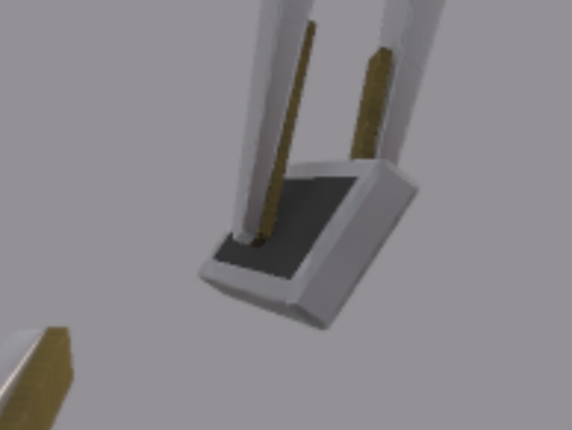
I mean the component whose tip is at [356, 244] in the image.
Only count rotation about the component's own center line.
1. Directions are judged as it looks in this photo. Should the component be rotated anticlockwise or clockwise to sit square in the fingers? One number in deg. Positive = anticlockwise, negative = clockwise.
17
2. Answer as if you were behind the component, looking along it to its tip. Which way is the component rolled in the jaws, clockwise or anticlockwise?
anticlockwise
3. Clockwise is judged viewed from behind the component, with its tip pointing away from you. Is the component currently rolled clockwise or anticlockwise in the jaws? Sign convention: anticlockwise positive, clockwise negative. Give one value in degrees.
17
